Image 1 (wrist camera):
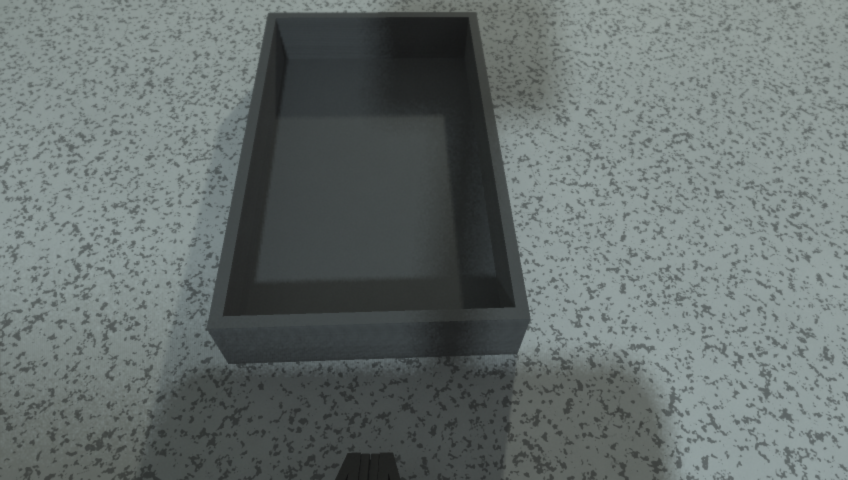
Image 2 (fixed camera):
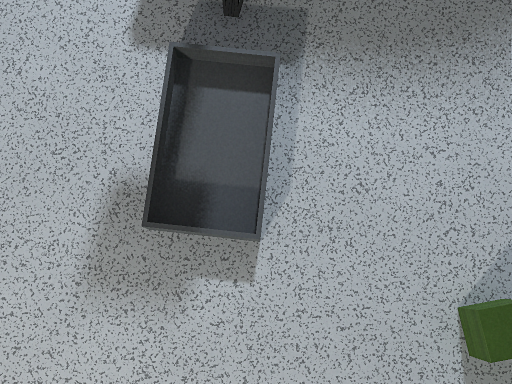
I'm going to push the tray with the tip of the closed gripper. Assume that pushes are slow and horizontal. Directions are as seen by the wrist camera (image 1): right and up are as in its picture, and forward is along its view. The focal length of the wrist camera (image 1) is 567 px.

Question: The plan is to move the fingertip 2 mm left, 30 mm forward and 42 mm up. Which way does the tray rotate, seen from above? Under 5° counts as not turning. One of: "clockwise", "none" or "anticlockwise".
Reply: none

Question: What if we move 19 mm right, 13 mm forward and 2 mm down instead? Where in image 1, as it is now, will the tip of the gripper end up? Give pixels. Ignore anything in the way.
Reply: [439, 454]

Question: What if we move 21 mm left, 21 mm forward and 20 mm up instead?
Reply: [310, 374]

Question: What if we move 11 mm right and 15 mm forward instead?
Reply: [411, 444]
